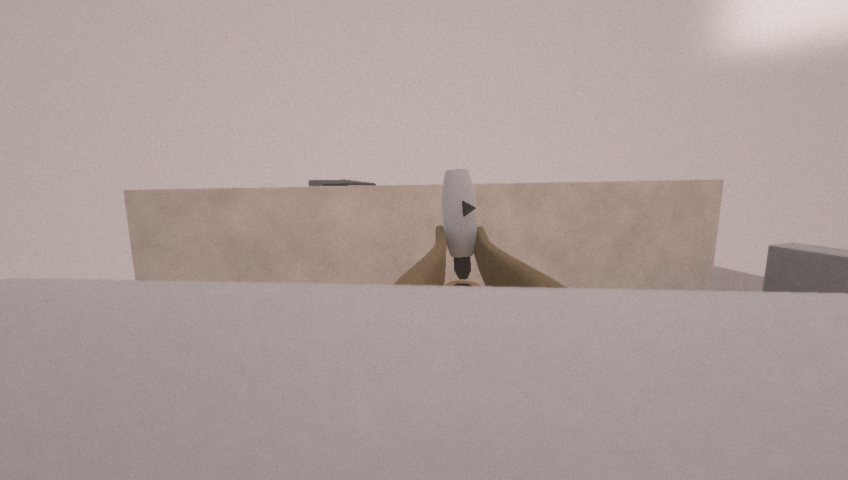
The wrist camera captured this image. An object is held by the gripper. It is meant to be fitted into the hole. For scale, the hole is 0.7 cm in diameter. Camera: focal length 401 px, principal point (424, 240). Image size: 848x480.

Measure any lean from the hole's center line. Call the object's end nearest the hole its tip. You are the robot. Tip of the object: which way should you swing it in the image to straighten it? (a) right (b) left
b
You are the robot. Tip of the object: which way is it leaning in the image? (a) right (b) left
a
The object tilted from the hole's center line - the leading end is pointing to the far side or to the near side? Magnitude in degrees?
near side, 7°
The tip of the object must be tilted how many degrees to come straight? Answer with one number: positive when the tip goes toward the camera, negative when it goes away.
-7°
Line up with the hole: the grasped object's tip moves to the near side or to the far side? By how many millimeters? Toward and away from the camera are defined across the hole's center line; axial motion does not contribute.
0 mm
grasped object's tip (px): (463, 278)
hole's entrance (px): (463, 286)
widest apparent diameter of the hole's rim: 19 px
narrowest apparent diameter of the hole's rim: 6 px
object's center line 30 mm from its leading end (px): (458, 195)
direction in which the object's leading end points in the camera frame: [0.07, 0.99, 0.09]
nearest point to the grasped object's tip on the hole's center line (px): (463, 278)
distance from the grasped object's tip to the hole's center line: 0 mm
